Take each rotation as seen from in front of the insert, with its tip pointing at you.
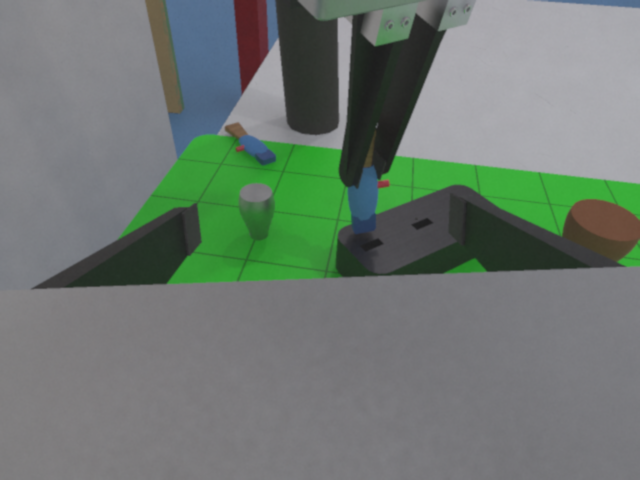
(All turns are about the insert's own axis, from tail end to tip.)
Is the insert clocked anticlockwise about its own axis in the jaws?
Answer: Yes
